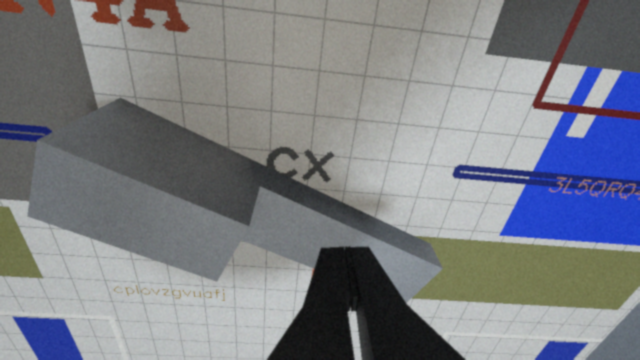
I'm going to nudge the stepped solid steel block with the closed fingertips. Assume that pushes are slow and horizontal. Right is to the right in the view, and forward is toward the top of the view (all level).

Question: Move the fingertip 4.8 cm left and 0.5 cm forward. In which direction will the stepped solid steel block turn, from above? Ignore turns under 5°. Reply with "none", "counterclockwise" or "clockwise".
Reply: none
